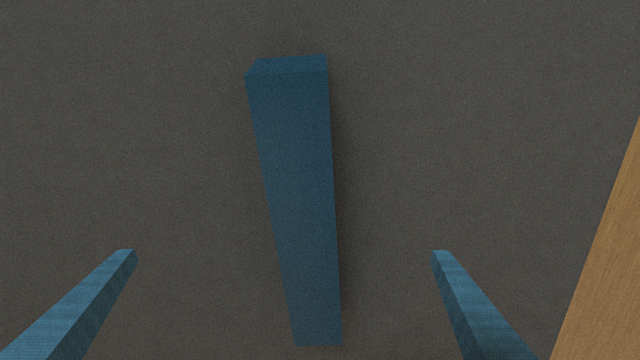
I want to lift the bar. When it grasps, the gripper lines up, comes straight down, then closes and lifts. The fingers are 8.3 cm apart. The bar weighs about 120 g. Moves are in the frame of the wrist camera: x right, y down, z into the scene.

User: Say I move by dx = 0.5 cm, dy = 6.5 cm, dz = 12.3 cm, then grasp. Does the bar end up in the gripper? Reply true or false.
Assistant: true

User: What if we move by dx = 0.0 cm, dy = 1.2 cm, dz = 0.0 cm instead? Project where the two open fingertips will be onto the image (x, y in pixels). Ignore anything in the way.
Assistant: [136, 297] and [431, 297]

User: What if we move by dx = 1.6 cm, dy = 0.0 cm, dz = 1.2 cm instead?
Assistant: [207, 245] and [466, 246]
